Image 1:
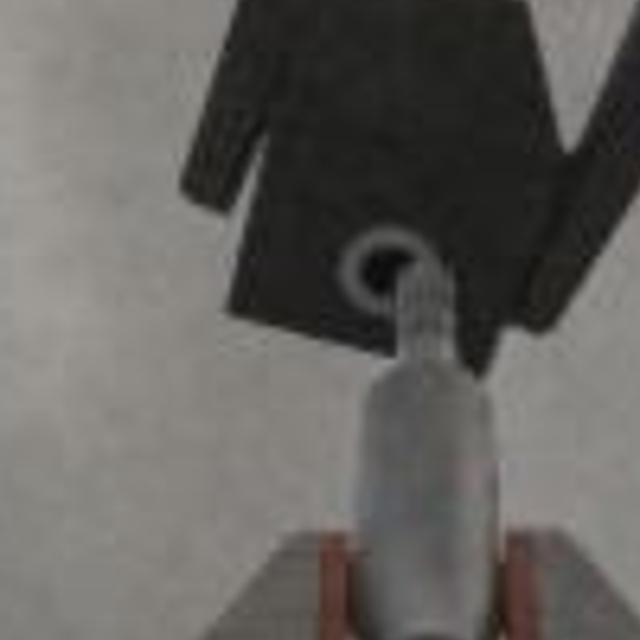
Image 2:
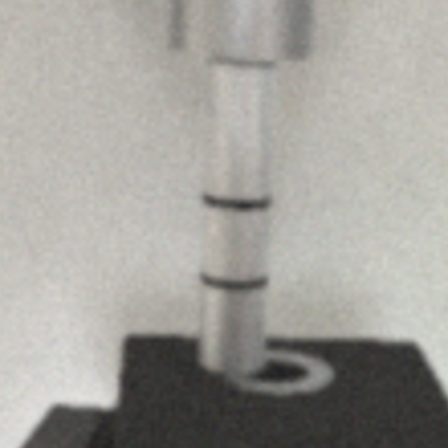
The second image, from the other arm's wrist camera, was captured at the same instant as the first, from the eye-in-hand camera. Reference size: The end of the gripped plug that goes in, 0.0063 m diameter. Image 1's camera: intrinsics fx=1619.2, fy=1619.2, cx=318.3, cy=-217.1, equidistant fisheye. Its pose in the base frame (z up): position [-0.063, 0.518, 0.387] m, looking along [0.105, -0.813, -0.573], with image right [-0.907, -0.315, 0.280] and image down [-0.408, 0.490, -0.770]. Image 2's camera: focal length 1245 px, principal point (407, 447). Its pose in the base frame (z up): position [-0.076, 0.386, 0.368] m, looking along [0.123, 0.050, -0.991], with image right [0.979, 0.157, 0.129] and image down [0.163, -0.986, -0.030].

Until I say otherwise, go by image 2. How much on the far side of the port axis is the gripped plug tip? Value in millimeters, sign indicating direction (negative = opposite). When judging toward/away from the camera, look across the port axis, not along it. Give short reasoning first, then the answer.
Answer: Image 2: tip at (231, 370), port at (274, 371)
Image 1: tip at (425, 280), port at (389, 272)
Let g be the gap along the axis, d the offset away from image 2's camera, and s the offset to the right in image 2
s ≈ -4.2 mm
In image 2 it looks 0.0 mm out along the axis: 0.94 g + 0.35 d + 0.01 s = 0.0
In image 1 it looks 0.9 mm out along the axis: 0.44 g + 0.85 d - 0.29 s = 0.9
Solving: g = 0.2 mm, d = -0.5 mm
Answer: -0.5

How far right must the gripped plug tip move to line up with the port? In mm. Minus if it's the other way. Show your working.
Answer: Tip at (231, 370), port at (274, 371)
Gap along the axis ≈ 0.1 mm
Pushed straight in, it lands at (231, 371)
Its miss has a component of 42.8 px left
Scale that way ≈ 10.25 px/mm
Offset = 42.8 / 10.25 = 4.2 mm
Answer: +4.2

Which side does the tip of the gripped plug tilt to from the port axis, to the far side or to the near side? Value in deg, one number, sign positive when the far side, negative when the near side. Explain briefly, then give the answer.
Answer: If it were straight, the gripped plug would be seen about 70° from end-on
It's seen about 70° from end-on
Its rear end leans 70 - 70 = 0°
Answer: 0
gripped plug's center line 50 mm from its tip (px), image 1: (427, 531)
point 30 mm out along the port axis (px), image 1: (384, 405)
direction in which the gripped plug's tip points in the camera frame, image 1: [0.06, -0.15, 0.99]
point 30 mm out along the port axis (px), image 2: (288, 55)
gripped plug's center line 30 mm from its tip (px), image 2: (241, 51)
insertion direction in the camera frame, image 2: [-0.08, 0.91, 0.40]
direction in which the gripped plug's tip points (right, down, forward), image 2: [-0.08, 0.91, 0.40]
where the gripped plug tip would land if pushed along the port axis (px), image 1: (425, 280)
